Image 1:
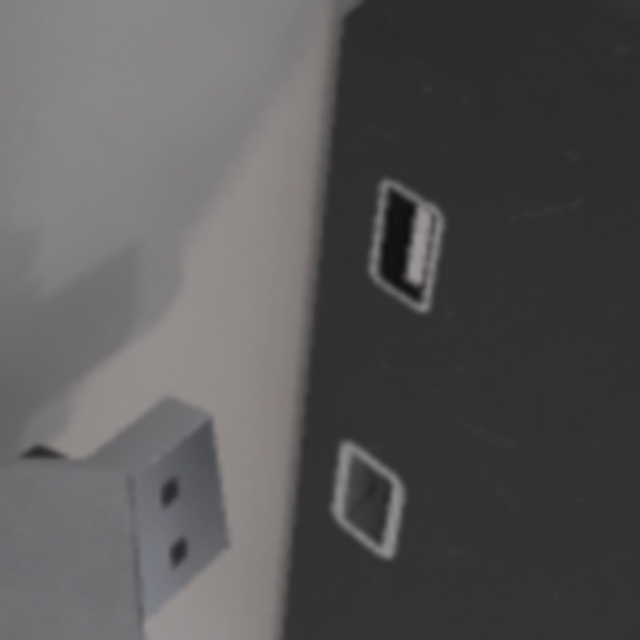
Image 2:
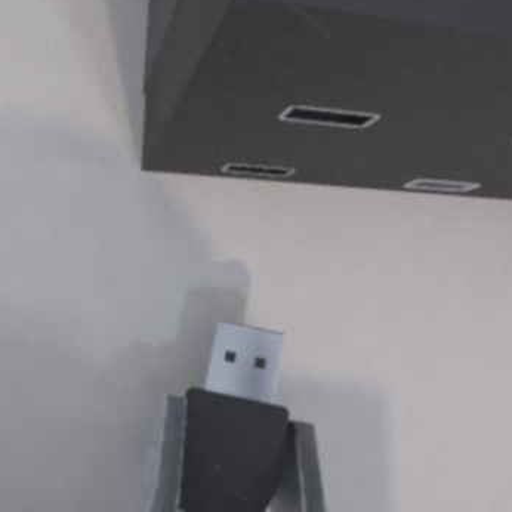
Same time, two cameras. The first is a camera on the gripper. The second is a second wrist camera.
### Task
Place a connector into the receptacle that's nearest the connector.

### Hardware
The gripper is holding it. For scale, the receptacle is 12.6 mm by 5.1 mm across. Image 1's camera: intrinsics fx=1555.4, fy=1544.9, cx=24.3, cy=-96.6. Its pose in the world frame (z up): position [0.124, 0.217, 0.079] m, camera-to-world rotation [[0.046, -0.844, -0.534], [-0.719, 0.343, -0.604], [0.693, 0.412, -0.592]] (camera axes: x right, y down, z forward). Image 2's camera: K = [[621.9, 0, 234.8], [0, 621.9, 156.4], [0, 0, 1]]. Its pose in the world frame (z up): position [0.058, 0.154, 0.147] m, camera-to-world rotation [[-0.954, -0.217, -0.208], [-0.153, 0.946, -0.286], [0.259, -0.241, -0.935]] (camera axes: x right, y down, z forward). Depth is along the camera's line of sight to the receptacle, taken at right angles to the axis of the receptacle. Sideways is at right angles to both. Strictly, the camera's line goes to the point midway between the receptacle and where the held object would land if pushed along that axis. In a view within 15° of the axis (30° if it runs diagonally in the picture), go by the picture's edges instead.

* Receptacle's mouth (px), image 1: [405, 246]
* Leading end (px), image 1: [200, 469]
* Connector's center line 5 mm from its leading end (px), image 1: [157, 505]
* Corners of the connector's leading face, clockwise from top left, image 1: [168, 392], [214, 412], [232, 546], [187, 523]
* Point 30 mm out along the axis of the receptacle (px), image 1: [175, 467]
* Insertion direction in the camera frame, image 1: [0.72, -0.46, 0.53]
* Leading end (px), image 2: [251, 327]
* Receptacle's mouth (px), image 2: [258, 170]
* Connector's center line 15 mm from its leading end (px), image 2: [235, 415]
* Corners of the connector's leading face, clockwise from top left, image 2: [218, 319], [285, 333], [284, 334], [220, 321]
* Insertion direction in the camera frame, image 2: [0.02, -0.97, 0.25]
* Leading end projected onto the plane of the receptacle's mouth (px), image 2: [254, 167]
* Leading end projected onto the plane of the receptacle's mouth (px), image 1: [427, 248]

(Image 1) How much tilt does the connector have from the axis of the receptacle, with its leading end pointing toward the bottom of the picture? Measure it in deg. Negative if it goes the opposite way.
+3

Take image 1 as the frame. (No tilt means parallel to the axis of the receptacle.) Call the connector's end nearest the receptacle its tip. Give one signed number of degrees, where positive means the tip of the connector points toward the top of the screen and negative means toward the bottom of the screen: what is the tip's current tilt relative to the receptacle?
-3

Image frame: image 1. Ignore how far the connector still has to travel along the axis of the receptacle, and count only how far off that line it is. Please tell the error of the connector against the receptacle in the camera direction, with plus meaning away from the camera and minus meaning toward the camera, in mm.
-2.1 mm

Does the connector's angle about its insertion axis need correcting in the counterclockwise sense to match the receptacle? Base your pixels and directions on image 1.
No.

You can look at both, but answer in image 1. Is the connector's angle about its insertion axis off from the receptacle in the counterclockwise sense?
Yes.

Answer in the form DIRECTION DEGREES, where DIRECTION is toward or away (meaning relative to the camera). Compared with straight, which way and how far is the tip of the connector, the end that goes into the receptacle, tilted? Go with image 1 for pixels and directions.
away 10

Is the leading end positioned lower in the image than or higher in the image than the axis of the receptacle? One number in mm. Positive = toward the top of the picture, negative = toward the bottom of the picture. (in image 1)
-1.3

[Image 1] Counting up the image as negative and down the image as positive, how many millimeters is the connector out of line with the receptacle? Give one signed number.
+1.3 mm

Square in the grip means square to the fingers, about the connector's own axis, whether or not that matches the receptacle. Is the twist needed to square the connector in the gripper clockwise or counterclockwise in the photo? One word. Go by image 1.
clockwise
